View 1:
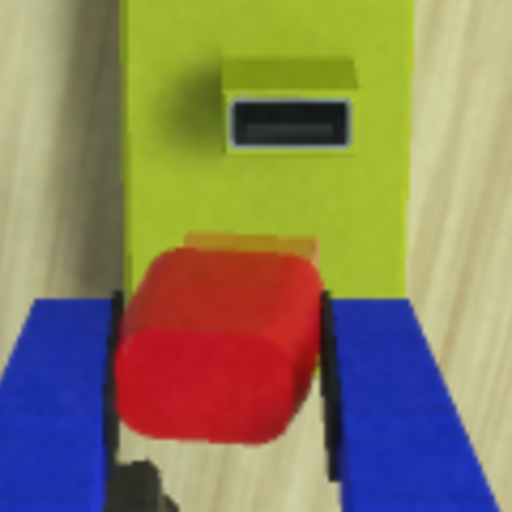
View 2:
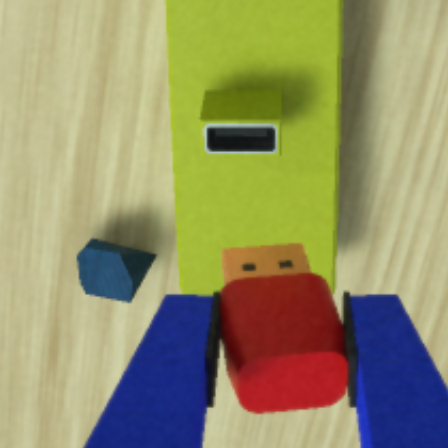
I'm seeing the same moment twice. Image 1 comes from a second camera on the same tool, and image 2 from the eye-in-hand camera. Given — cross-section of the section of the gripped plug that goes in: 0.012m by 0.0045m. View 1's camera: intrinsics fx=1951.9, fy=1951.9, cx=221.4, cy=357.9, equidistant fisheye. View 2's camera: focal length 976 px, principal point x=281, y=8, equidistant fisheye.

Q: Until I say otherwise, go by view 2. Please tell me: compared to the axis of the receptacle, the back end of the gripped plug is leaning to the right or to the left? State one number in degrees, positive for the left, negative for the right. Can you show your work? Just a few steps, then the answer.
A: Tip at x=262, y=257
20 mm back along its center line: x=282, y=339
If it were straight, that would be at x=259, y=338
The difference has a component of 22.5 px to the right
At about 7.68 px/mm, that's 22.5 / 7.68 = 2.9 mm
Its back end leans asin(2.9 / 20) = 8° that way, so its tip points to the left
=> -8
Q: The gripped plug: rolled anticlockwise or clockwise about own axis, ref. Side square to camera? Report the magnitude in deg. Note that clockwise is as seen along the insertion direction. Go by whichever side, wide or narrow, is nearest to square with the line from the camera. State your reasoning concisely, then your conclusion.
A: Across its tip, its midline runs from x=221, y=260 to x=302, y=254
Square to the camera, that would run from x=222, y=266 to x=301, y=248
So it's rolled about 11° clockwise
=> clockwise, 11°
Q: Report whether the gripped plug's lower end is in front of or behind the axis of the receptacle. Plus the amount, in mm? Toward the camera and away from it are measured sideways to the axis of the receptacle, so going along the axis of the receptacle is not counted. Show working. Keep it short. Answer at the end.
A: View 2: tip at x=262, y=257, receptacle at x=240, y=138
View 1: tip at x=253, y=257, receptacle at x=290, y=123
Let g be the gap along the axis, d the offset away from view 2's camera, and s the offset to the right in view 2
s ≈ 4.7 mm
In view 2 it looks 17.3 mm out along the axis: 0.43 g + 0.9 d - 0.03 s = 17.3
In view 1 it looks 11.6 mm out along the axis: 0.29 g - 0.94 d - 0.18 s = 11.6
Solving: g = 41.5 mm, d = -0.4 mm
=> in front, 0.4 mm
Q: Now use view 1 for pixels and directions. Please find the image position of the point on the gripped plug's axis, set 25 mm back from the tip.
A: x=211, y=366
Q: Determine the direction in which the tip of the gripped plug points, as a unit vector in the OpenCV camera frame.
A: [0.15, -0.39, 0.91]
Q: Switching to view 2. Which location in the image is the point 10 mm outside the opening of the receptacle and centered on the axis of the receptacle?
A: x=238, y=163
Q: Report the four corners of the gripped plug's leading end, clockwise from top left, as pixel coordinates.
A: x=221, y=247, x=302, y=241, x=302, y=266, x=222, y=272
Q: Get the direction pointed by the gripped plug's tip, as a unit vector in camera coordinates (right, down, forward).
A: [-0.15, -0.31, 0.94]
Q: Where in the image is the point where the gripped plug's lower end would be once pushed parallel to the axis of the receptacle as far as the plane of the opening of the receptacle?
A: x=266, y=138
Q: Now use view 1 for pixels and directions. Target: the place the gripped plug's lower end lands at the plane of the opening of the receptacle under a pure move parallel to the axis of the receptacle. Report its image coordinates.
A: x=247, y=124
